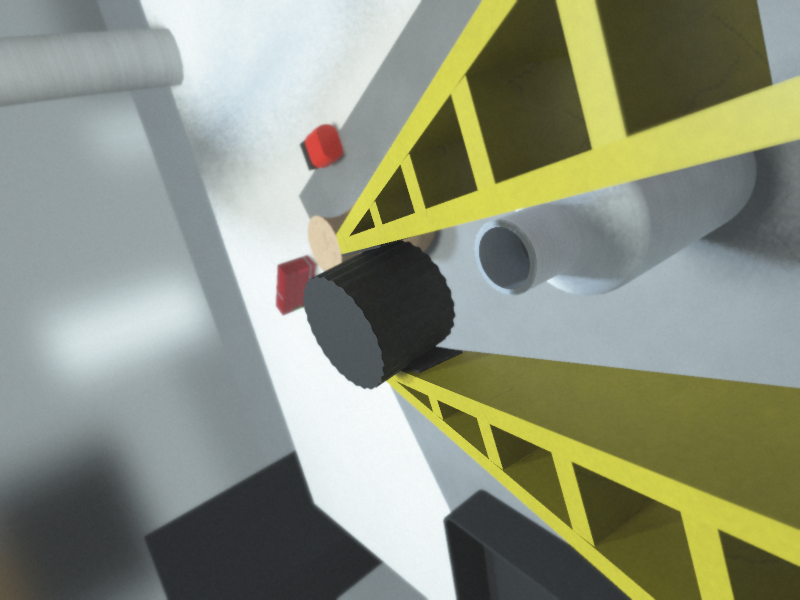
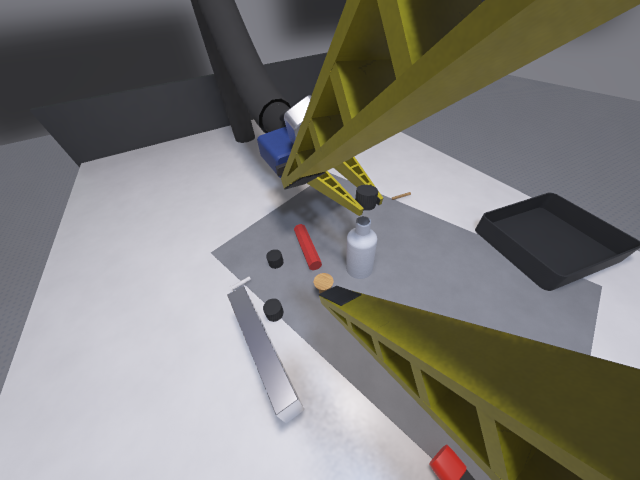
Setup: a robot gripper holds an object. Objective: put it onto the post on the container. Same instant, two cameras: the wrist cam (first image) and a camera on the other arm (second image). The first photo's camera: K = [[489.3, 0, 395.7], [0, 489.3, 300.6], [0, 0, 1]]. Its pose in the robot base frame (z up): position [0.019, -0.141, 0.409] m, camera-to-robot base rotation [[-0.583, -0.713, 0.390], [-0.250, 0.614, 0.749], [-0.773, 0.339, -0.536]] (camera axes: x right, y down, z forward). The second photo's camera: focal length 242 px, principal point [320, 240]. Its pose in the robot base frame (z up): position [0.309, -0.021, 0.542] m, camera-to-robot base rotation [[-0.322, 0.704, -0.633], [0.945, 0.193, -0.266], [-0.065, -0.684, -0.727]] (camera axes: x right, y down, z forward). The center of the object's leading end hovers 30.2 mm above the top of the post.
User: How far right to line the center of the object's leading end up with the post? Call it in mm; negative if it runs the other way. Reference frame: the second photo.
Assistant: -0.3

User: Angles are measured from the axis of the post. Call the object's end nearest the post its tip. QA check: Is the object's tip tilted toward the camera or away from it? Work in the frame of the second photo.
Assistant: The tip is tilted 5° toward the camera.

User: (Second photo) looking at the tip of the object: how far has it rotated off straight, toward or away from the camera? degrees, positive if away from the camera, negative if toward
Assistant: -5°

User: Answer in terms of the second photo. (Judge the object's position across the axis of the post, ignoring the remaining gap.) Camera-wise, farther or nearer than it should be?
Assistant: Nearer

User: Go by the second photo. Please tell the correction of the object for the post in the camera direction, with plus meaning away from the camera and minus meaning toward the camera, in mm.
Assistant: +2.1 mm

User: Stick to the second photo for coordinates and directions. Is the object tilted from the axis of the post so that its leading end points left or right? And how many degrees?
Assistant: left, 3°

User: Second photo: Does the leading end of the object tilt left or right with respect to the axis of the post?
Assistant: left

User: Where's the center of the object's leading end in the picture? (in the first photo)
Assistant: [411, 292]

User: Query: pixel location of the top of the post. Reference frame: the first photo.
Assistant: [503, 258]

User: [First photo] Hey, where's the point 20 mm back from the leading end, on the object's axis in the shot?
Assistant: [345, 332]

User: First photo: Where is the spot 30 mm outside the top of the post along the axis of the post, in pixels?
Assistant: [418, 296]

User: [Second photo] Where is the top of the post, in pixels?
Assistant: [363, 221]

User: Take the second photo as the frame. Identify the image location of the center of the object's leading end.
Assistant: [365, 204]

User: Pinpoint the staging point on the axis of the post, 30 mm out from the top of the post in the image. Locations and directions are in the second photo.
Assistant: [365, 203]

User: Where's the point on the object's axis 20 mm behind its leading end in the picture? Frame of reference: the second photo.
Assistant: [367, 190]

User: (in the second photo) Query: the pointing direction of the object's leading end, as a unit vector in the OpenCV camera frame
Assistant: [0.00, 0.74, 0.67]

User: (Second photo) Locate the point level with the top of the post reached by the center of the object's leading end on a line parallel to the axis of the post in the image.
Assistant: [363, 222]

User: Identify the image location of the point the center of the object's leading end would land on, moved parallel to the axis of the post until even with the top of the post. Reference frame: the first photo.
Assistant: [497, 255]

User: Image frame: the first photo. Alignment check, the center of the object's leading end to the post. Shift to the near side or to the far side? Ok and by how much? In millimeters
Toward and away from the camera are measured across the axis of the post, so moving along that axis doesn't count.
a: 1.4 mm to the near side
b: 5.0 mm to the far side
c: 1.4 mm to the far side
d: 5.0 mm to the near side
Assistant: a

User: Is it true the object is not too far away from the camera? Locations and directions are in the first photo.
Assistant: No
